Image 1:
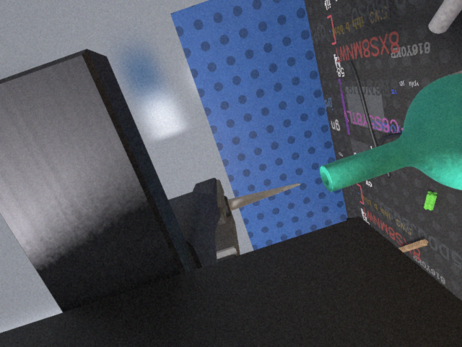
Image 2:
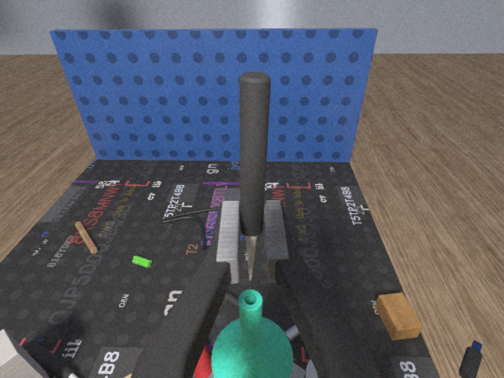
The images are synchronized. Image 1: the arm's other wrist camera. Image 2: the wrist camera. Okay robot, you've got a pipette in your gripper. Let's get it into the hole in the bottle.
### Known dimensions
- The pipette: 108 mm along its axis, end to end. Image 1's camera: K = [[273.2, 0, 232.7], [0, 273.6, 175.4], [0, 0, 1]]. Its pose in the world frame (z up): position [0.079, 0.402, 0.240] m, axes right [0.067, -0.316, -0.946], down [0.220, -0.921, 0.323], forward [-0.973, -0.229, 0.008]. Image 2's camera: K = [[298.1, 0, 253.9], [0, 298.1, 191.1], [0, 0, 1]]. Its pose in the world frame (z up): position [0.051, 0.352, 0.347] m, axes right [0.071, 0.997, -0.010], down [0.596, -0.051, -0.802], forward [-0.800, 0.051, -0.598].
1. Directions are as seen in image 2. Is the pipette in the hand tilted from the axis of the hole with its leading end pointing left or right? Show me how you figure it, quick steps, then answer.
Leading end at [250, 279]
50 mm back along its center line: [252, 209]
If it were straight, that would be at [248, 210]
The difference has a component of 3.8 px right
At about 2.22 px/mm, that's 3.8 / 2.22 = 1.7 mm
Its tail end leans asin(1.7 / 50) = 2° that way, so its leading end points left
So: Left
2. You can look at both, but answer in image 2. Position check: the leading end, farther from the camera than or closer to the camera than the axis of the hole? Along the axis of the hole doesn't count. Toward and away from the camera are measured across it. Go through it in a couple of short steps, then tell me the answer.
Image 2: leading end at [250, 279], hole at [250, 299]
Image 1: leading end at [299, 183], hole at [325, 179]
Let g be the gap along the axis, d the offset away from image 2's camera, and s the offset to the right in image 2
s ≈ 0.2 mm
In image 2 it looks 10.2 mm out along the axis: 0.55 g + 0.83 d = 10.2
In image 1 it looks 12.3 mm out along the axis: 0.96 g + 0.27 d - 0.11 s = 12.3
Solving: g = 11.5 mm, d = 4.7 mm
So: Farther
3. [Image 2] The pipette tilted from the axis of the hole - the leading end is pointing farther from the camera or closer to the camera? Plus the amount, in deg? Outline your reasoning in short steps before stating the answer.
If it were straight, the pipette would be seen about 37° from end-on
It's seen about 37° from end-on
Its tail end leans 37 - 37 = 0°
So: 0°
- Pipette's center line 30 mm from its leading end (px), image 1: [242, 201]
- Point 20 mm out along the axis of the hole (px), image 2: [249, 276]
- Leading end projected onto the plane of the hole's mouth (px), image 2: [250, 292]
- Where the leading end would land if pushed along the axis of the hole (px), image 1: [321, 176]
